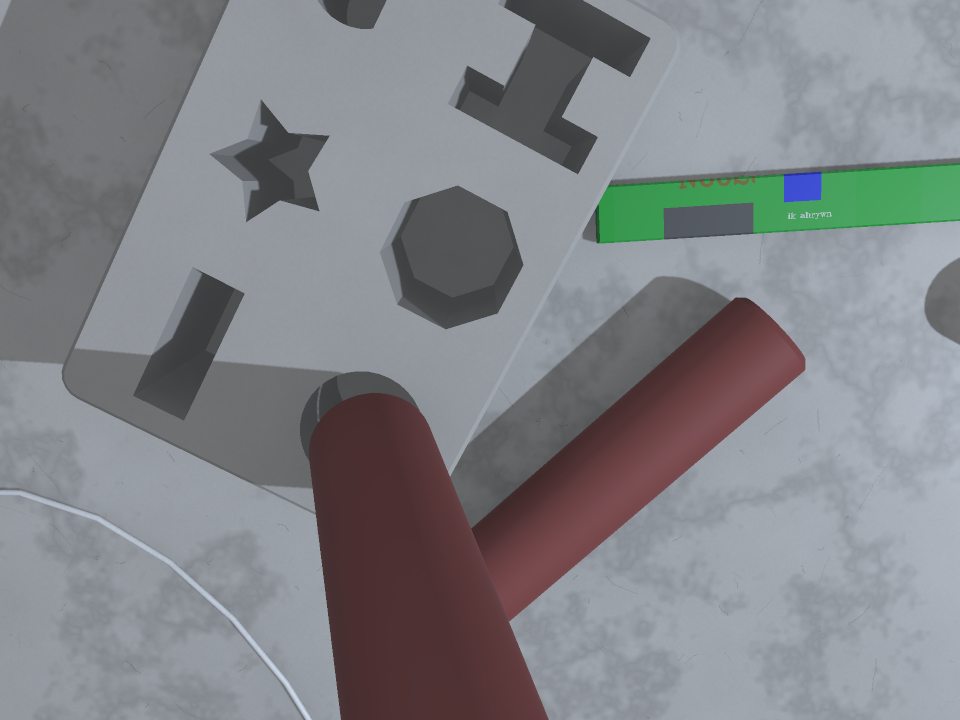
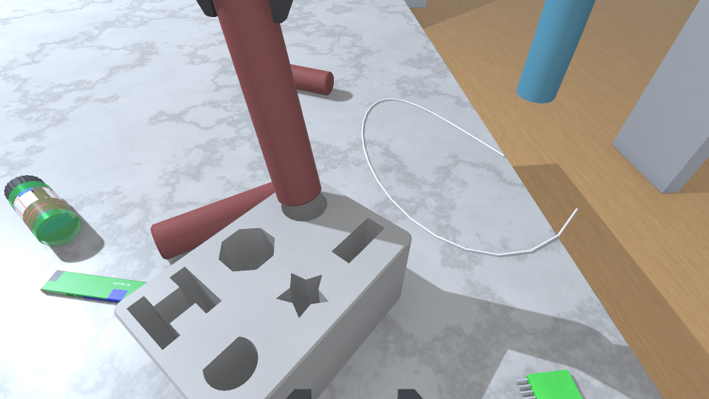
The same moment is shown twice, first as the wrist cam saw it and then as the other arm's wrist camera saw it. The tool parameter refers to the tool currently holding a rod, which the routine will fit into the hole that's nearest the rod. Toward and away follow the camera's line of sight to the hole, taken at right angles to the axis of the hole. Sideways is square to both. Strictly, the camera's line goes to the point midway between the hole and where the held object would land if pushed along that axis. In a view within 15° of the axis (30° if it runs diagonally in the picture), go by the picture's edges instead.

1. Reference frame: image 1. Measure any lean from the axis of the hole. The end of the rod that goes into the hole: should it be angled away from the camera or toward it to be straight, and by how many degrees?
Away from the camera, 5°
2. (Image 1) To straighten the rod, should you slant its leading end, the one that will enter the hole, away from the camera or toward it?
away
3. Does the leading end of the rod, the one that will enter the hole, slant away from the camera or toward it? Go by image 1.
toward
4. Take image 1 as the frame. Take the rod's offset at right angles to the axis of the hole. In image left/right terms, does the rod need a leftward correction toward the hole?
Yes
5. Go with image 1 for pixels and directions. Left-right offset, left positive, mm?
-3.4 mm
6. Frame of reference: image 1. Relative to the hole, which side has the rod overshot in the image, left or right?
Right
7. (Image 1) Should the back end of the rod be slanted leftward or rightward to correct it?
It should be slanted leftward.
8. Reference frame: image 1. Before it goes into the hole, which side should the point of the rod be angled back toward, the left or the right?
It should be angled back toward the right.
